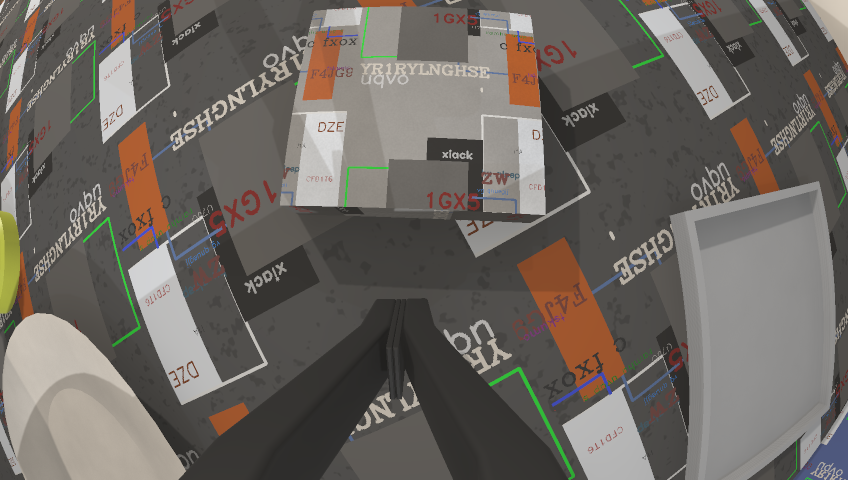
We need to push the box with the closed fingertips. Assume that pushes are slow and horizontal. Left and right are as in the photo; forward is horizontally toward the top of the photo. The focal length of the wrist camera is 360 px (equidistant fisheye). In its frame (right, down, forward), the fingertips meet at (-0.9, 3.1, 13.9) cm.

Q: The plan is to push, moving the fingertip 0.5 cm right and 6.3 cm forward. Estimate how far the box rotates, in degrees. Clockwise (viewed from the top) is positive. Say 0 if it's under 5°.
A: 0

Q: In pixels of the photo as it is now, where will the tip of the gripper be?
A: (415, 163)

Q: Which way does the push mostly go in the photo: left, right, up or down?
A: up

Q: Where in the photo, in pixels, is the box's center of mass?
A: (416, 104)
